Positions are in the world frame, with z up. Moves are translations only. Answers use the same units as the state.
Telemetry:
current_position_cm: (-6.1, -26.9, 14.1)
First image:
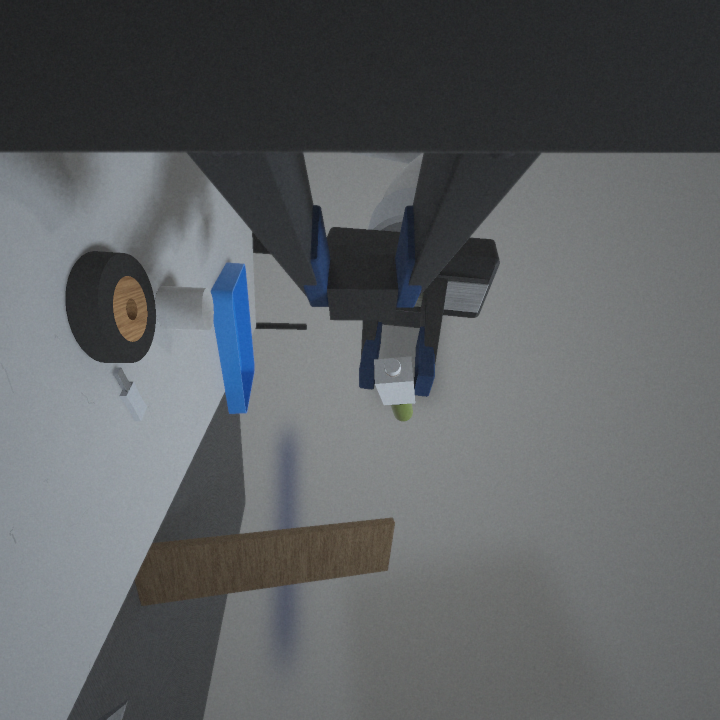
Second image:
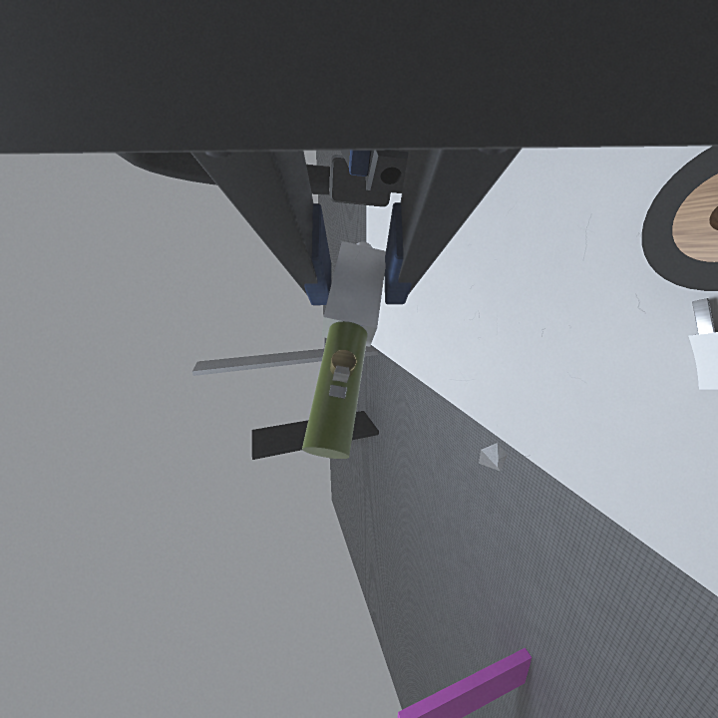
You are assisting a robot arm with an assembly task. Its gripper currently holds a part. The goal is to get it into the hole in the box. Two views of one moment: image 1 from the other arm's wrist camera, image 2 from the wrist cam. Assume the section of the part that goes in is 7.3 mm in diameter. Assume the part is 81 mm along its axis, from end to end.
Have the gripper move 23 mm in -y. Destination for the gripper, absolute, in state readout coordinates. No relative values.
(-6.1, -29.2, 14.1)
